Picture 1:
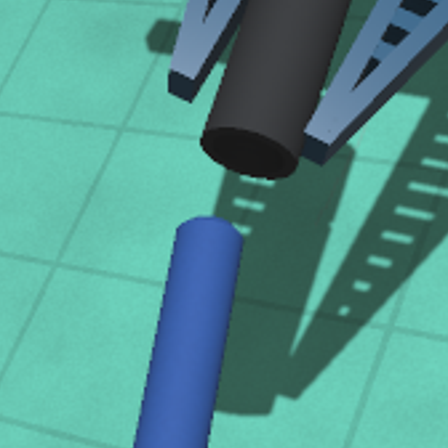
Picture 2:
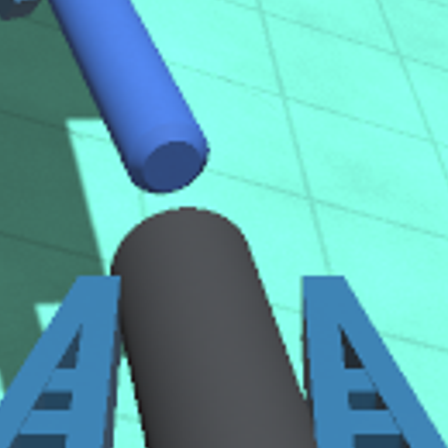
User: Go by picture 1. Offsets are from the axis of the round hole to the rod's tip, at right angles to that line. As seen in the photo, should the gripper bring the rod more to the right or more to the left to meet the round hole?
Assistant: It should bring it more to the right.
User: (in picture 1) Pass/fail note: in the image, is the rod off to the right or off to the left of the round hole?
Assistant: Off to the left
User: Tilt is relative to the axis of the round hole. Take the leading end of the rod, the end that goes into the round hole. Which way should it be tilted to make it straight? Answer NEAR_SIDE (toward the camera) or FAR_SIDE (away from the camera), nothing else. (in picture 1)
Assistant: NEAR_SIDE
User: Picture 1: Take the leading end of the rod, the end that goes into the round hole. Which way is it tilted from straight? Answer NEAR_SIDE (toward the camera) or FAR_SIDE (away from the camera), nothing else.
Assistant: FAR_SIDE
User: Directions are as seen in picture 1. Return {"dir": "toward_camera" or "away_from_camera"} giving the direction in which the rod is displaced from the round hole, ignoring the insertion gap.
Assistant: {"dir": "toward_camera"}
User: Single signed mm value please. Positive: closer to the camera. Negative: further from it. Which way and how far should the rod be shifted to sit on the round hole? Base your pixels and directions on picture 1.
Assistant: -3.2
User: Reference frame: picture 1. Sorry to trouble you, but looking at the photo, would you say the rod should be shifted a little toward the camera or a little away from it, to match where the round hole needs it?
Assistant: away
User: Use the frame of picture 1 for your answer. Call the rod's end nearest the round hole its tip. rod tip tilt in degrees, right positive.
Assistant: -7
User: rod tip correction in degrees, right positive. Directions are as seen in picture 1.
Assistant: 7
